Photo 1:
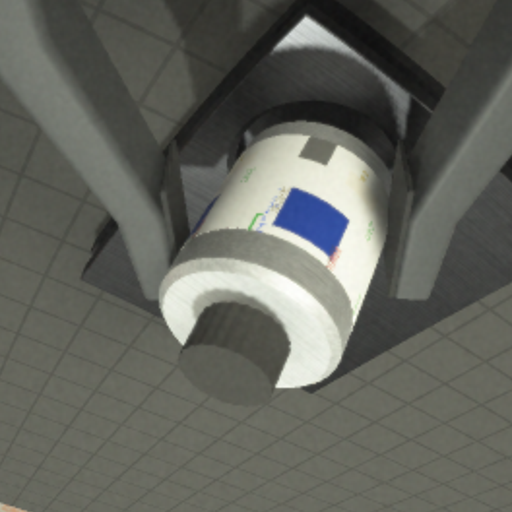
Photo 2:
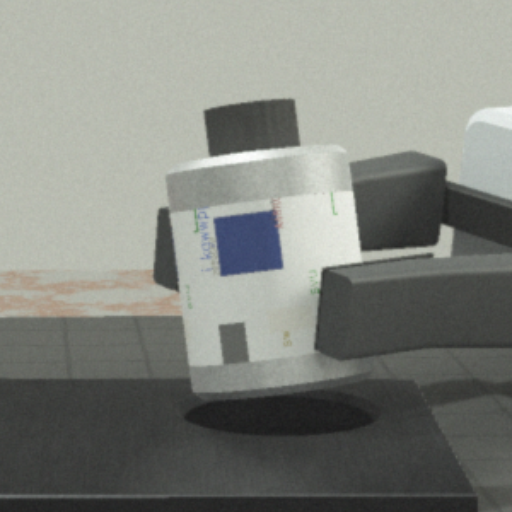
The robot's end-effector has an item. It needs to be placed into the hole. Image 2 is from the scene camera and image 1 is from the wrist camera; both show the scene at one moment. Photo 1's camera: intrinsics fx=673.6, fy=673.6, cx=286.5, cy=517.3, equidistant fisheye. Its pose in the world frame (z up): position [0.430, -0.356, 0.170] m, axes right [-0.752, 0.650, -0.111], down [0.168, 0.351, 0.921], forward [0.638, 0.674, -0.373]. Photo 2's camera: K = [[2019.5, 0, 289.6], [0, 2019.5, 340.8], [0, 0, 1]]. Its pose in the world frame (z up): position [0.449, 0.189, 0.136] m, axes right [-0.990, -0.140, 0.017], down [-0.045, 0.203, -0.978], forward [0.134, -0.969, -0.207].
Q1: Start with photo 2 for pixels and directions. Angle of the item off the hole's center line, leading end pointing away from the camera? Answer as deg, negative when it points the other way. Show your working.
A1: If it were straight, the item would be seen about 77° from end-on
It's seen about 86° from end-on
Its rear end leans 86 - 77 = 9° away from the camera, so its leading end points toward the camera
Final answer: -9

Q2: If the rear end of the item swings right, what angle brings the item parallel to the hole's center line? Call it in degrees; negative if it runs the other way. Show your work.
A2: Leading end at (284, 388)
50 mm back along its center line: (258, 178)
If it were straight, that would be at (288, 178)
The difference has a component of 30.2 px left
At about 4.28 px/mm, that's 30.2 / 4.28 = 7.1 mm
Its rear end leans asin(7.1 / 50) = 8° that way, so its leading end points right
Final answer: 8
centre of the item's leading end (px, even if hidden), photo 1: (319, 184)
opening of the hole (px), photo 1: (316, 173)
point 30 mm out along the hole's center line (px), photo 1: (305, 247)
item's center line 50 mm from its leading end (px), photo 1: (253, 317)
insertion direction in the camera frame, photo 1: [0.11, -0.92, 0.37]
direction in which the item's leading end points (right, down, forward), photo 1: [0.32, -0.88, 0.36]
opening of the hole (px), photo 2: (278, 410)
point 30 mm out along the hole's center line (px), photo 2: (280, 285)
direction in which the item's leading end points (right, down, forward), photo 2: [0.12, 0.99, 0.04]
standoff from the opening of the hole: 5.5 mm
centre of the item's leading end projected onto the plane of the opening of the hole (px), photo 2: (284, 410)
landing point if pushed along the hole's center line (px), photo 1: (320, 172)

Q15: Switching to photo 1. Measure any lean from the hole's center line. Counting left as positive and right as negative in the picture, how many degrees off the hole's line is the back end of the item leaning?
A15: 12°

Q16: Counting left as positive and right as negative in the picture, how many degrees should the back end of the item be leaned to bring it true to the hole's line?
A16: -12°
